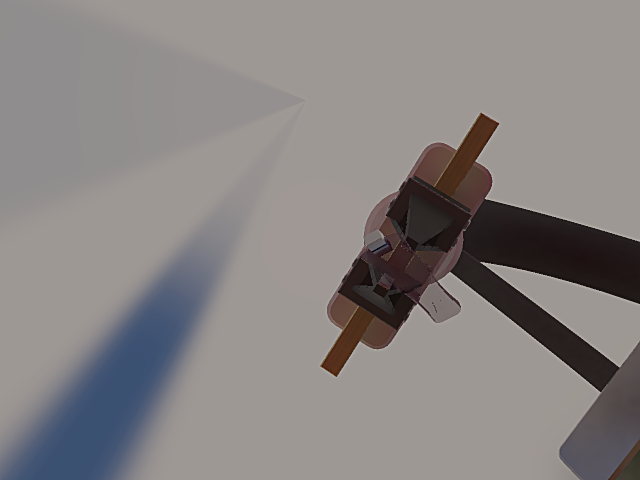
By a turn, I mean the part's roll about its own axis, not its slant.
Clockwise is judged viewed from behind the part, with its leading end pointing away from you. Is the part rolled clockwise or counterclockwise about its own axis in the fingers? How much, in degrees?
26° counterclockwise
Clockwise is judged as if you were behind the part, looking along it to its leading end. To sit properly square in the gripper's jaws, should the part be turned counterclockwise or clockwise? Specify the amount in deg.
26° clockwise
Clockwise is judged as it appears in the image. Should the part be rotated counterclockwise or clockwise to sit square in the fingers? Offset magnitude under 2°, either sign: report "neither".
Counterclockwise
